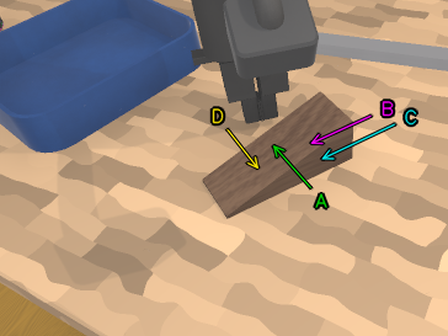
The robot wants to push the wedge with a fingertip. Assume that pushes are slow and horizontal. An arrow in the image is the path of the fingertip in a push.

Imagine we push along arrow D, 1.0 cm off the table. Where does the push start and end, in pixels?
From [227, 129] to [257, 167]

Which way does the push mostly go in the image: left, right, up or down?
down

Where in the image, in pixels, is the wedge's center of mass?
[294, 150]

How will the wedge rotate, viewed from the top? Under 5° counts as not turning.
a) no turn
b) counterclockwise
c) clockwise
b
